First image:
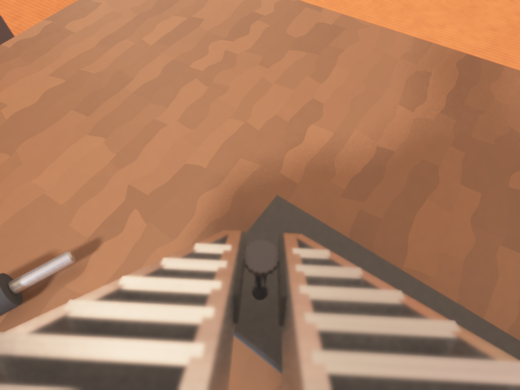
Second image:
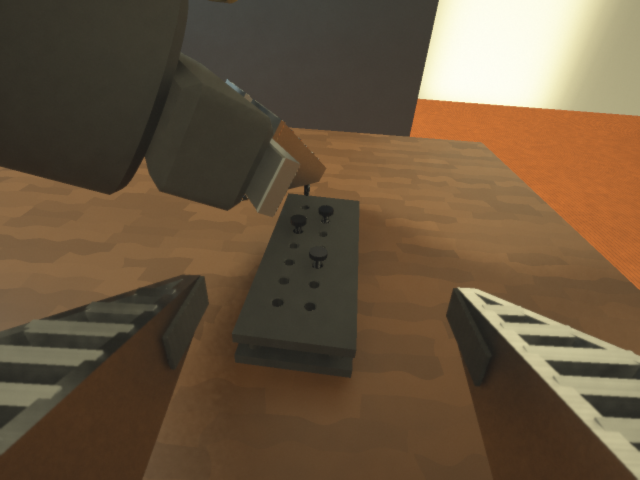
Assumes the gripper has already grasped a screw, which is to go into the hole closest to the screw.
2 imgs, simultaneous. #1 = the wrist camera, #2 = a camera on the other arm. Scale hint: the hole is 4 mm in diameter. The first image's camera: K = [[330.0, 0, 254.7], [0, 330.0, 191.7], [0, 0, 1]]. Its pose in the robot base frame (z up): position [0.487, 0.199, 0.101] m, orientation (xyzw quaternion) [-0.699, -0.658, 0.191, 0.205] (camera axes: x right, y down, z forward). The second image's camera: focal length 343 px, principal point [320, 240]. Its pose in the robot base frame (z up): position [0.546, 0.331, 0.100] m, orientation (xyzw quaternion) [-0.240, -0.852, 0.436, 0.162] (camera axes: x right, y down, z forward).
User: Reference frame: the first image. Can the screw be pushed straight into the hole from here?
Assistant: Yes. It's lined up and straight, so push it straight in.
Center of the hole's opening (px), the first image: [259, 292]
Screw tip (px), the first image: [260, 281]
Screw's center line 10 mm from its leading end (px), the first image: [260, 267]
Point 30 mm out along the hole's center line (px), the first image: [262, 246]
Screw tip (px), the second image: [306, 194]
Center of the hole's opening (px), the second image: [305, 207]
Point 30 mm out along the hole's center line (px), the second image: [307, 149]
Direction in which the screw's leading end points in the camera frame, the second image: [-0.07, 0.82, 0.57]
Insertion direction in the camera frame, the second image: [-0.07, 0.82, 0.57]
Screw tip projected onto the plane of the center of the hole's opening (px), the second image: [306, 206]
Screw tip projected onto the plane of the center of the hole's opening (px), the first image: [259, 290]
